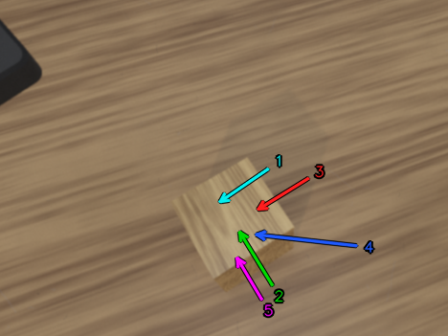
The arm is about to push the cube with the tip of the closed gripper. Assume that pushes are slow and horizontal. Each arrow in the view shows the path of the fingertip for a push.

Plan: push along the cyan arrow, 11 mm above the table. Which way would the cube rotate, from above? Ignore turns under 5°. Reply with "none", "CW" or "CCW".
CCW
